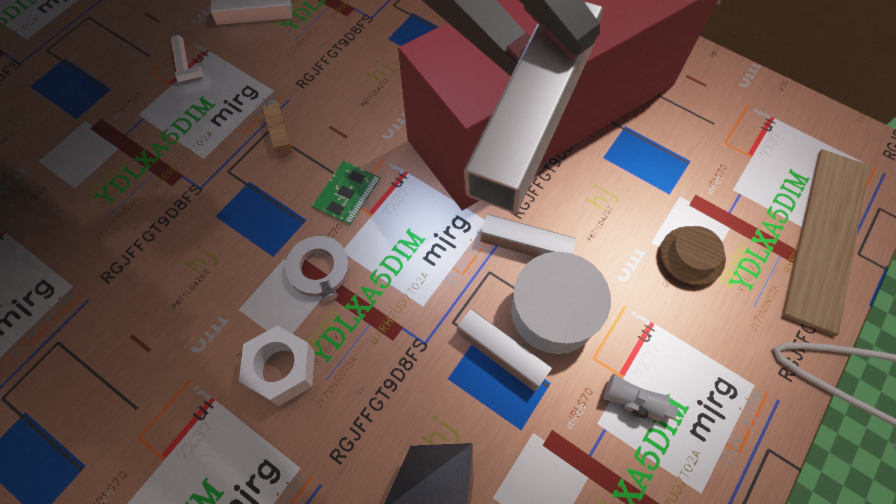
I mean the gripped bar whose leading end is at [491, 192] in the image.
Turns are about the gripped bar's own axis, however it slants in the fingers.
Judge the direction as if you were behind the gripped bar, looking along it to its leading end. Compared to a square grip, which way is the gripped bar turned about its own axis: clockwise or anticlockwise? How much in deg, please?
clockwise, 13.6°
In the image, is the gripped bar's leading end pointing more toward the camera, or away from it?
toward
